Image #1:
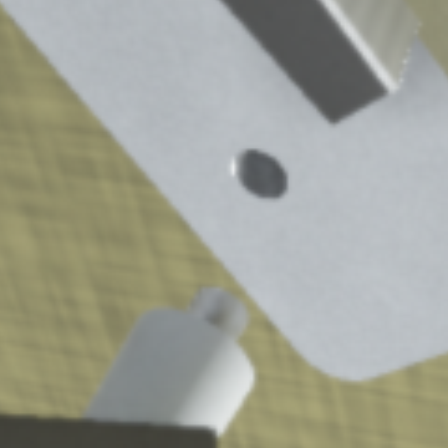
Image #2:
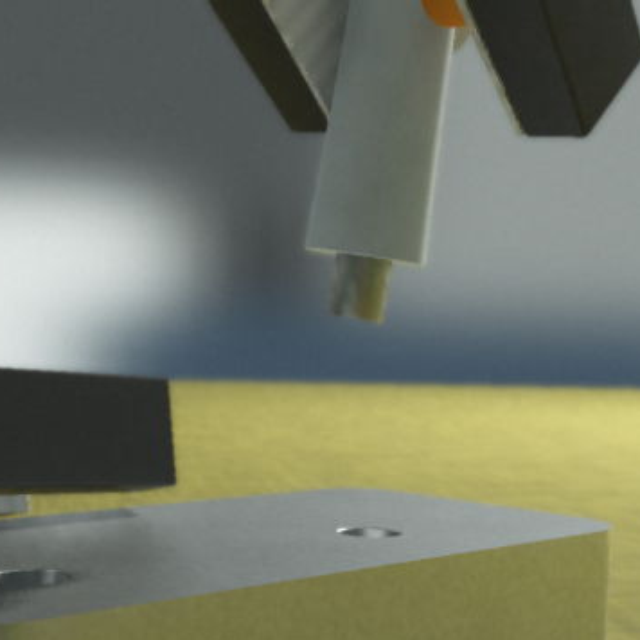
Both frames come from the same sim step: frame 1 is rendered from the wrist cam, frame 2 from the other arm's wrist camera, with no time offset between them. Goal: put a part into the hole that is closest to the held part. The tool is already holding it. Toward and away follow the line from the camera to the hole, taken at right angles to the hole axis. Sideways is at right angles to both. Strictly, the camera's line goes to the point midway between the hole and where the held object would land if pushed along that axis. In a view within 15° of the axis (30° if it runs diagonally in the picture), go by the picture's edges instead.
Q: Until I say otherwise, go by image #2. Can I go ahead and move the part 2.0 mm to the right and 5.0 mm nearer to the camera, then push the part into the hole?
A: Not yet. Swing the part's back end 7° to the left, pivoting on its tip. Then make that move, and slide it straight in.
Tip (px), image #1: [222, 306]
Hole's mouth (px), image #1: [260, 175]
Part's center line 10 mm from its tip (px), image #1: [171, 391]
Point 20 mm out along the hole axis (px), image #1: [166, 309]
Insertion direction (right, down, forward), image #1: [0.38, -0.71, 0.59]
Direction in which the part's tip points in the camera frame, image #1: [0.39, -0.78, 0.49]
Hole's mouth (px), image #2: [369, 532]
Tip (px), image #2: [354, 318]
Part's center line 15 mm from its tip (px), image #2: [380, 155]
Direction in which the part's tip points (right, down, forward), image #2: [-0.15, 0.98, 0.10]
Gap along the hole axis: 19.1 mm
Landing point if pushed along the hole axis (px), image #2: [347, 523]
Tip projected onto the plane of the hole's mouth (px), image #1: [309, 177]
